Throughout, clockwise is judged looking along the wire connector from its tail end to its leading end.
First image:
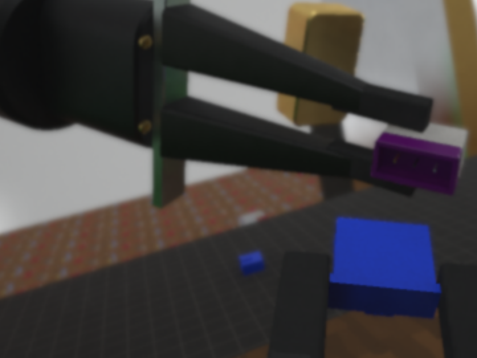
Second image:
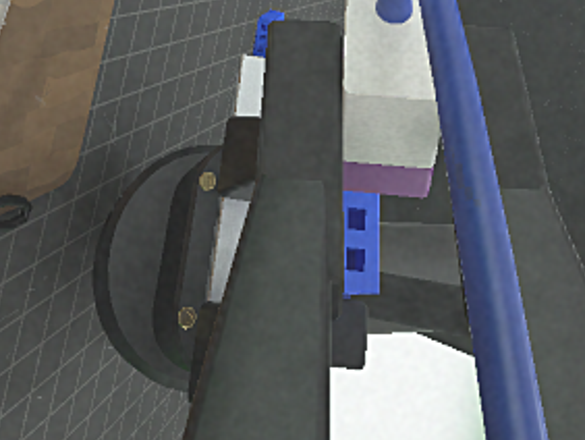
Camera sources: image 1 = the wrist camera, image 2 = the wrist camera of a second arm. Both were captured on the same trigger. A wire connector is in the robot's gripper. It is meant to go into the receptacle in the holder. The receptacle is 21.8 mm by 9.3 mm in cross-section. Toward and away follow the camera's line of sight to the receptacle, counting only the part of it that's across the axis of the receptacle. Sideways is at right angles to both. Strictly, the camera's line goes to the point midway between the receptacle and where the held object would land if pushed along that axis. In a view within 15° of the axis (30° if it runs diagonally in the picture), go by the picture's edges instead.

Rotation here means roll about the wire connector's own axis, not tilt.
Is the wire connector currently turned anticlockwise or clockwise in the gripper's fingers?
Clockwise
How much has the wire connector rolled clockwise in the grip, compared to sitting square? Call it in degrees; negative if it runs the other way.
2
